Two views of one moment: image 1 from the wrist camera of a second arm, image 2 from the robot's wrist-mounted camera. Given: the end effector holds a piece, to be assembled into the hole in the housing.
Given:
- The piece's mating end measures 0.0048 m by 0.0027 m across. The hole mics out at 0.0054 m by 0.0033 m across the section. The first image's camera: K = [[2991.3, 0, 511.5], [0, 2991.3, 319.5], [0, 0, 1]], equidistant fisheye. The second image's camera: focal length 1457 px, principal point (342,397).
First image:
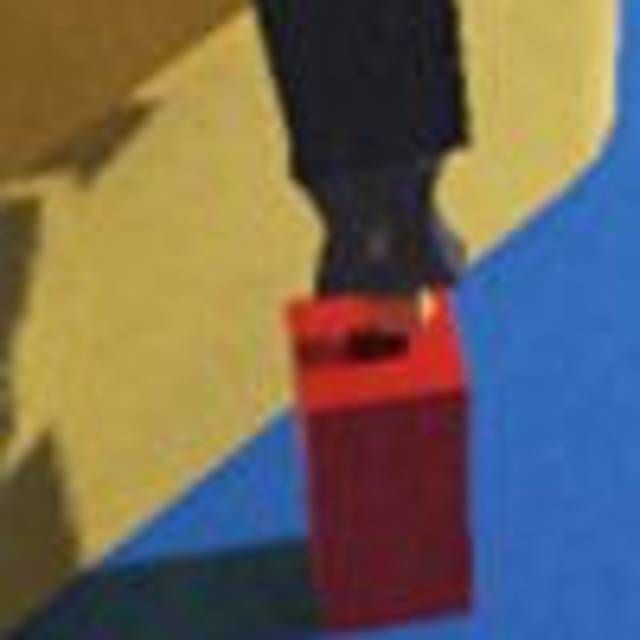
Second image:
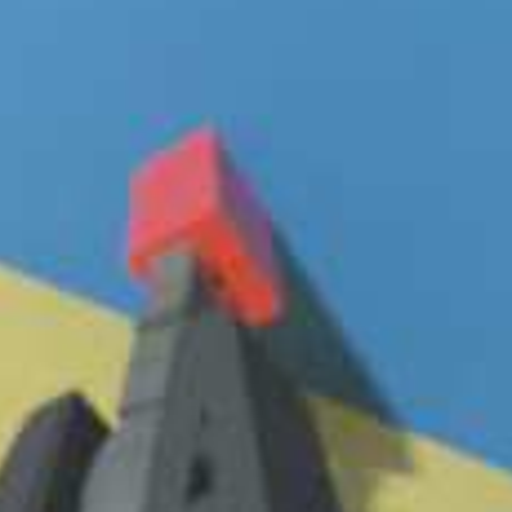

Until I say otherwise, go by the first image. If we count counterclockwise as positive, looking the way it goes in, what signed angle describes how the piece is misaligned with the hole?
-10°

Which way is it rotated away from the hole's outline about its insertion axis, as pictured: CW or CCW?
CW

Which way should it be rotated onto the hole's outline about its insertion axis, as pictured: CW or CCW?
CCW

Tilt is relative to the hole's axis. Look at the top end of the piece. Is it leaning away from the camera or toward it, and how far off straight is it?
Away from the camera, 9 degrees

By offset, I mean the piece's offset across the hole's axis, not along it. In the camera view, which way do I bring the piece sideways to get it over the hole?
To the left

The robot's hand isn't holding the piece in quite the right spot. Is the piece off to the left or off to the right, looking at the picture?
It's off to the right.

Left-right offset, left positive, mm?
-2.0 mm

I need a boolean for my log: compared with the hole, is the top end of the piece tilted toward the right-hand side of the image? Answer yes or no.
no

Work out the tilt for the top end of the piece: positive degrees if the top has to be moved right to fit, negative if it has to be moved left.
+6°

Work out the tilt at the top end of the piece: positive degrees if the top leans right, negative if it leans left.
-6°
